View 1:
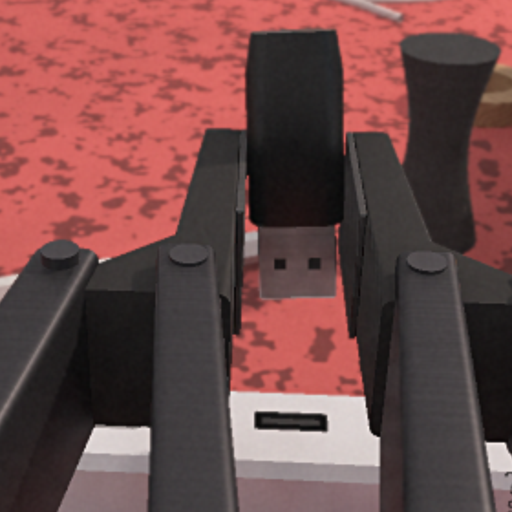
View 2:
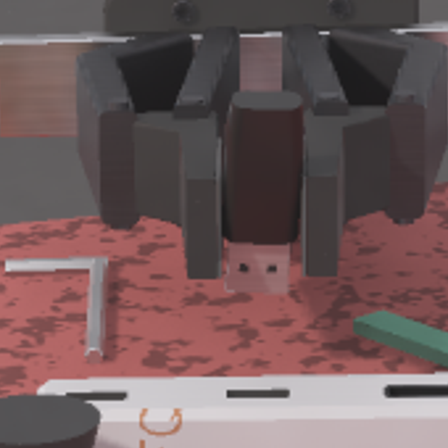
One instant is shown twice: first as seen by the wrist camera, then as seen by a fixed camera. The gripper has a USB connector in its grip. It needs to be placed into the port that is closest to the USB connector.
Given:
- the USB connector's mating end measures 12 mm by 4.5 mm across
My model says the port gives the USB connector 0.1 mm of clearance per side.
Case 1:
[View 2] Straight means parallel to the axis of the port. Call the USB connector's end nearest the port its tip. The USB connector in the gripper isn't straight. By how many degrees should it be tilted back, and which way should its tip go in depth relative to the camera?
14°, tip toward the camera

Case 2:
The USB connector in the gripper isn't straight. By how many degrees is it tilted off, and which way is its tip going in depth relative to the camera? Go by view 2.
14°, tip away from the camera

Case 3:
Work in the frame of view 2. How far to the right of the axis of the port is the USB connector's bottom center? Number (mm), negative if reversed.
-0.1

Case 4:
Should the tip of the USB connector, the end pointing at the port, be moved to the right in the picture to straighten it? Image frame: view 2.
Yes

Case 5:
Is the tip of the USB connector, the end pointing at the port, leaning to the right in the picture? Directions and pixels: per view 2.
No

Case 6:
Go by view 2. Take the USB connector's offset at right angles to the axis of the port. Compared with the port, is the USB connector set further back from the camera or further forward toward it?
Further forward

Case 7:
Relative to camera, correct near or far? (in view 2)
Far
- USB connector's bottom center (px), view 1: (297, 294)
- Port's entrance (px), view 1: (291, 421)
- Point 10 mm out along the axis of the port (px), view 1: (293, 372)
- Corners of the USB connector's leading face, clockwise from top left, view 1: (259, 290), (334, 289), (336, 298), (259, 299)
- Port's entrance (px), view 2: (258, 393)
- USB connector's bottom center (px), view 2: (256, 287)
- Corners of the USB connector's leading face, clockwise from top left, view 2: (225, 280), (288, 282), (288, 294), (225, 292)
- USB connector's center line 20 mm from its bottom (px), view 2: (261, 198)
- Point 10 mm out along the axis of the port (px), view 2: (257, 345)
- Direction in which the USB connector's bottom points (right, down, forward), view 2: [0.03, 0.80, 0.60]
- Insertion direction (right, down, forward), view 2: [0.06, 0.92, 0.38]
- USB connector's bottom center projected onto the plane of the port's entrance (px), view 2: (258, 399)
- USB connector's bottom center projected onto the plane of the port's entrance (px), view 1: (290, 409)

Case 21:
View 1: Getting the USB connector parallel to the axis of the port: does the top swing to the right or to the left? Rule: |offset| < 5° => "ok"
ok

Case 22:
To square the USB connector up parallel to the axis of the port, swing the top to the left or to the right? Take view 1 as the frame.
Right
